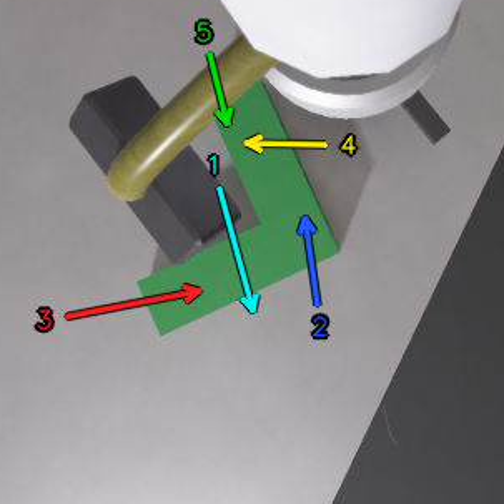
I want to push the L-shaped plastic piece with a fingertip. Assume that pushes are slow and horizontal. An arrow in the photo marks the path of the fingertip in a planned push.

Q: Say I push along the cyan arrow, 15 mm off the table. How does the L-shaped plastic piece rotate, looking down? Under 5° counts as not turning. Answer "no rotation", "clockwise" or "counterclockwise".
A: counterclockwise
